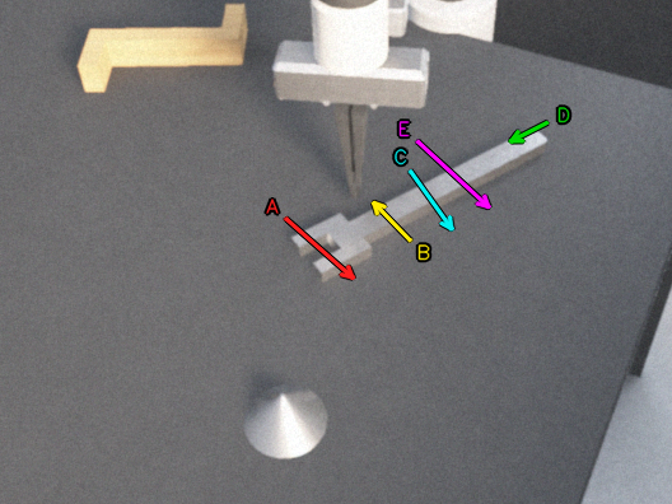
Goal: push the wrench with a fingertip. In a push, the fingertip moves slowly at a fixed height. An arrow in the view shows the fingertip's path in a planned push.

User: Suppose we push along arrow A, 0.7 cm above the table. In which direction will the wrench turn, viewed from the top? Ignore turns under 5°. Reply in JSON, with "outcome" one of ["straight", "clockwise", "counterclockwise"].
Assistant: {"outcome": "counterclockwise"}
